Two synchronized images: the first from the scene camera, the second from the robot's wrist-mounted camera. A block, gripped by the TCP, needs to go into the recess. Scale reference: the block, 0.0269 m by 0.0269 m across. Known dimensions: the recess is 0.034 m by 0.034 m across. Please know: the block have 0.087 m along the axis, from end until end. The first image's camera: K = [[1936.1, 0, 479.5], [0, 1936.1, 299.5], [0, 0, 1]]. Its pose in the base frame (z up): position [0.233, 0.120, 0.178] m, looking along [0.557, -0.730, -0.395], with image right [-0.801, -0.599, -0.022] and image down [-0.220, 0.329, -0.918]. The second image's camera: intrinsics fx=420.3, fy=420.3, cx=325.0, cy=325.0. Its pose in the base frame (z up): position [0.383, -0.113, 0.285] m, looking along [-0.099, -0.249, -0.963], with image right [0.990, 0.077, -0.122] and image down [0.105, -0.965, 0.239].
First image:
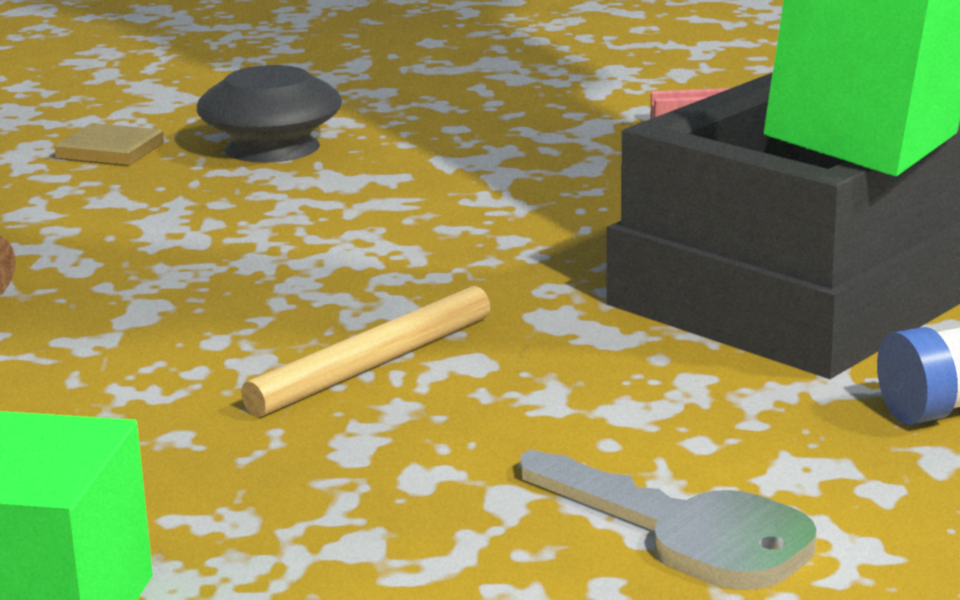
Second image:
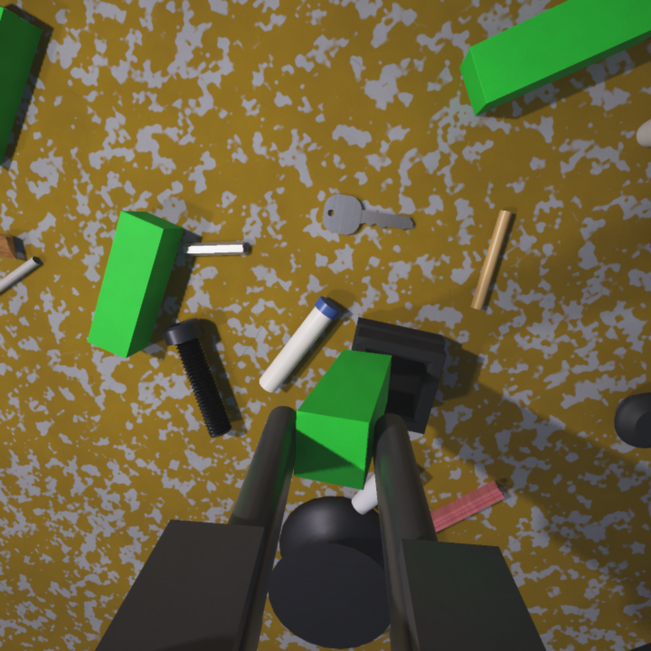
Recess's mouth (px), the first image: (801, 123)
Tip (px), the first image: (860, 134)
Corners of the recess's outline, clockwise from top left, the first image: (677, 127), (780, 87), (924, 119), (825, 164)
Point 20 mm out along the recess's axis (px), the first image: (805, 23)
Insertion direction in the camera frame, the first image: [0.02, 0.92, 0.40]
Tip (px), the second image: (365, 375)
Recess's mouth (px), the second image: (391, 386)
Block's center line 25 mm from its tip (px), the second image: (358, 390)
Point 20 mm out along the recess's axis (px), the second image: (392, 400)
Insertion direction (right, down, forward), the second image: [0.12, -0.24, 0.96]
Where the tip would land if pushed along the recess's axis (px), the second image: (365, 373)
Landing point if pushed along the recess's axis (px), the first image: (860, 144)
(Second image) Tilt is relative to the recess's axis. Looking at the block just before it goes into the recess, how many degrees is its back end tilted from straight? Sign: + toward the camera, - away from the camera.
+1.8°
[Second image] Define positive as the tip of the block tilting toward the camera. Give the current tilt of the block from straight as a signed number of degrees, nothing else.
-1.8
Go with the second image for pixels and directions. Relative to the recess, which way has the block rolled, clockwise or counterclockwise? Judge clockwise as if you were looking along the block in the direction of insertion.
Counterclockwise
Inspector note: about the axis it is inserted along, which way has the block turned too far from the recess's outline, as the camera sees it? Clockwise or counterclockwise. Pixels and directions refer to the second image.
counterclockwise
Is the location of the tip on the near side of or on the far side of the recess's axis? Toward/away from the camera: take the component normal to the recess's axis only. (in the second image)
Near side
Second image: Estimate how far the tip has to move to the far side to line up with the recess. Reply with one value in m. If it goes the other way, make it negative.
0.0071
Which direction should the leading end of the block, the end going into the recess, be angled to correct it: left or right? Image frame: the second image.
left
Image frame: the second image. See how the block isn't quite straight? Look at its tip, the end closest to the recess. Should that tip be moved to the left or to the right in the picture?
Left
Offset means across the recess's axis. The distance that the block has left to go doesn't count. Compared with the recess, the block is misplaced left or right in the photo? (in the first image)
Right
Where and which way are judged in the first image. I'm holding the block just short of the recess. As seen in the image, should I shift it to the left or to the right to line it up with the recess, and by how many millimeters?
To the left, 11.3 mm
